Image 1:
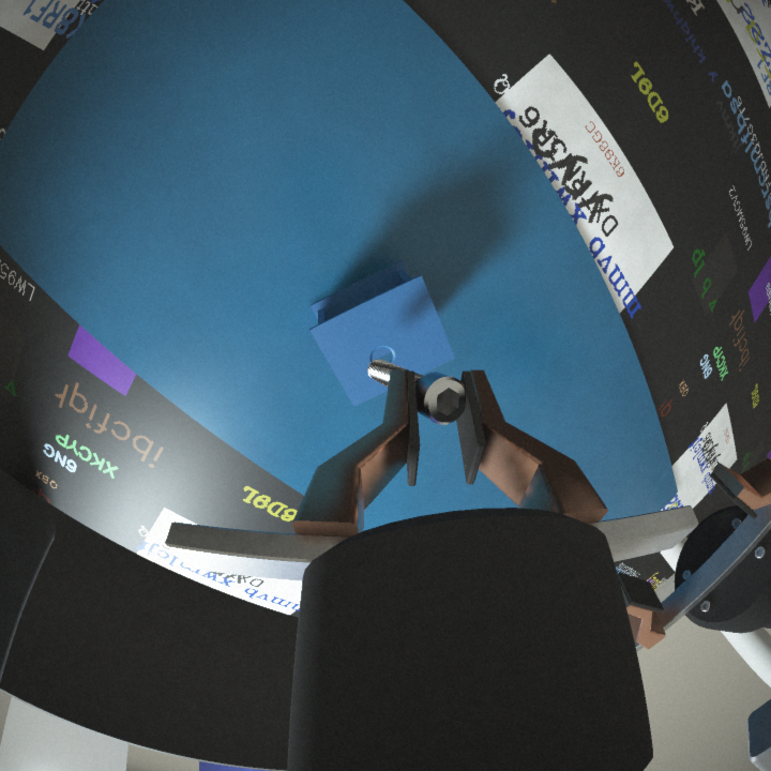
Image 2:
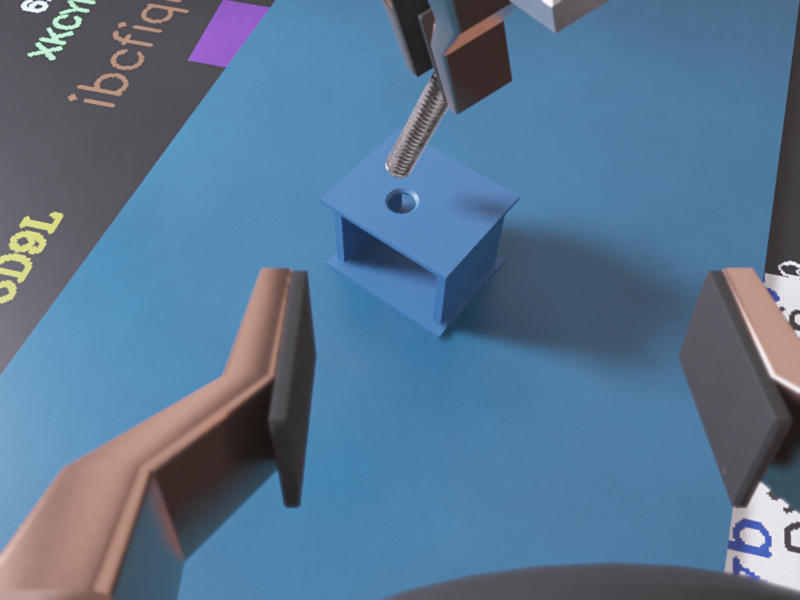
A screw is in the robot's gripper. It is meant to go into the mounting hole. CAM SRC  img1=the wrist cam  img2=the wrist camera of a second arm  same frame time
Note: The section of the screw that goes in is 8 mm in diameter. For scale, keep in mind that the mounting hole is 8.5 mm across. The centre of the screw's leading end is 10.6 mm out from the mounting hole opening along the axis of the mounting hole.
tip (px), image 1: (377, 369)
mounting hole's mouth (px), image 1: (382, 357)
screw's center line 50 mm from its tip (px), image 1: (441, 398)
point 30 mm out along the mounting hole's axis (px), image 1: (397, 394)
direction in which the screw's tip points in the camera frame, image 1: [-0.35, -0.19, 0.92]
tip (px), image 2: (397, 168)
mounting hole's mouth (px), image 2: (402, 201)
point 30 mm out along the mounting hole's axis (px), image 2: (404, 128)
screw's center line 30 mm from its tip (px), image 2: (436, 97)
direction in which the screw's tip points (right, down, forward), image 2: [-0.35, 0.49, 0.80]
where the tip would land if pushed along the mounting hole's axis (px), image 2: (396, 192)
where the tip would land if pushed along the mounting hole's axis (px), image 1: (373, 357)
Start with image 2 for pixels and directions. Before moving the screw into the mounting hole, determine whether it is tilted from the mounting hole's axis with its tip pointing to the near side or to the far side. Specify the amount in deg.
far side, 2°
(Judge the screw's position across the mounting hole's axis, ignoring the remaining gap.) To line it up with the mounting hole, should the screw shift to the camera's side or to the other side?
the camera's side
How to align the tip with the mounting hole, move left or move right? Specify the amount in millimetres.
right, 1.7 mm
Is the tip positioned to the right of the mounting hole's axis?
no
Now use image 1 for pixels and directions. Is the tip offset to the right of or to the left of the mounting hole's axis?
left
